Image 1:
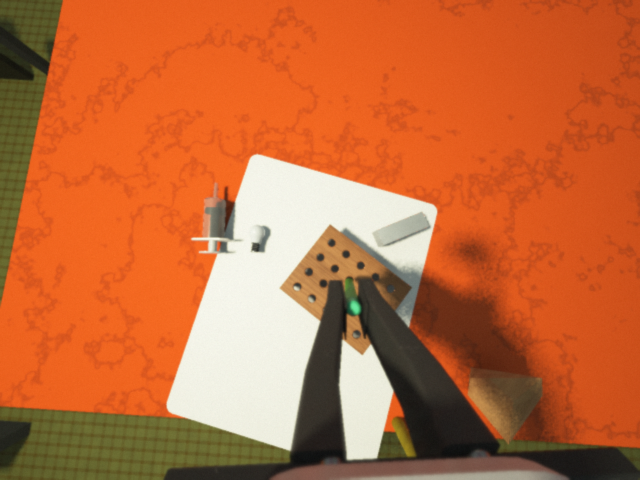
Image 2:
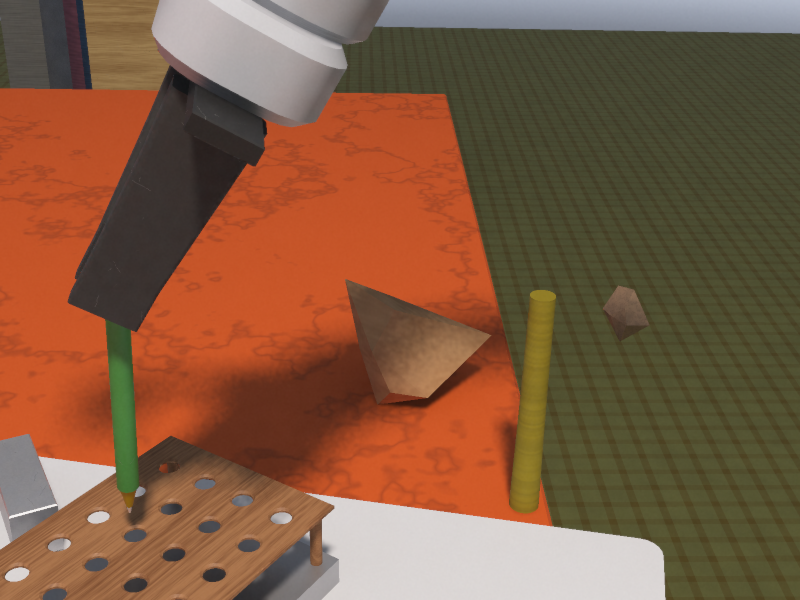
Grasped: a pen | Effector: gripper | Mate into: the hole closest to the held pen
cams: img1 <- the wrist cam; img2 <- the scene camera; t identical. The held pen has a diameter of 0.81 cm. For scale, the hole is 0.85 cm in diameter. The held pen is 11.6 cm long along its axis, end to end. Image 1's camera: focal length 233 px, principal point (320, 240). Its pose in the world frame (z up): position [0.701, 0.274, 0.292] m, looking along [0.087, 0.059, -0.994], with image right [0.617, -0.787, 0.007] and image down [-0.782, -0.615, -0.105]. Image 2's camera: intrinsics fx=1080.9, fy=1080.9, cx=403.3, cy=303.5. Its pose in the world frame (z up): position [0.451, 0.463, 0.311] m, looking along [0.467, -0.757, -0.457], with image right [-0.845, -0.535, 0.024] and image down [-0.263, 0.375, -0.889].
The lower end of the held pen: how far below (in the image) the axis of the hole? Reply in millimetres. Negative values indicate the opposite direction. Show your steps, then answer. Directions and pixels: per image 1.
Leading end at (348, 280), hole at (349, 280)
Gap along the axis ≈ 12.3 mm
Pushed straight in, it lands at (347, 279)
Its miss has a component of 0.5 px toward the top of the picture
Scale that way ≈ 0.95 px/mm
Offset = 0.5 / 0.95 = 0.5 mm
Answer: -0.5
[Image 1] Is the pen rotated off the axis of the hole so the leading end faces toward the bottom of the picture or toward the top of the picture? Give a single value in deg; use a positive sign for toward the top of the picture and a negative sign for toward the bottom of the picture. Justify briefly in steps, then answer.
Leading end at (348, 280)
50 mm back along its center line: (349, 288)
If it were straight, that would be at (356, 284)
The difference has a component of 3.7 px toward the bottom of the picture
At about 1.27 px/mm, that's 3.7 / 1.27 = 2.9 mm
Its rear end leans asin(2.9 / 50) = 3° that way, so its leading end points toward the top of the picture
Answer: 3
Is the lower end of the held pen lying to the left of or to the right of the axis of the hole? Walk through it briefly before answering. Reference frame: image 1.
Leading end at (348, 280), hole at (349, 280)
Gap along the axis ≈ 12.3 mm
Pushed straight in, it lands at (347, 279)
Its miss has a component of 2.6 px to the left
Scale that way ≈ 0.94 px/mm
Offset = 2.6 / 0.94 = 2.8 mm
Answer: left
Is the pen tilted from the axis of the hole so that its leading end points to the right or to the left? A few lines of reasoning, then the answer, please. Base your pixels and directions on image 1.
Leading end at (348, 280)
50 mm back along its center line: (349, 288)
If it were straight, that would be at (356, 284)
The difference has a component of 7.0 px to the left
At about 1.25 px/mm, that's 7.0 / 1.25 = 5.6 mm
Its rear end leans asin(5.6 / 50) = 6° that way, so its leading end points to the right
Answer: right
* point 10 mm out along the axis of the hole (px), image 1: (351, 281)
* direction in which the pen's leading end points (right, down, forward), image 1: [0.10, 0.05, 0.99]
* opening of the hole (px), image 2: (135, 533)
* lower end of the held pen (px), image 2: (129, 512)
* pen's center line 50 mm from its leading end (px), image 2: (123, 408)
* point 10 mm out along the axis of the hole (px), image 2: (132, 512)
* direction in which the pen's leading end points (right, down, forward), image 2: [-0.09, 0.83, 0.55]
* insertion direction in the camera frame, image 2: [-0.02, 0.89, 0.46]
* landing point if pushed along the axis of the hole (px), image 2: (132, 538)
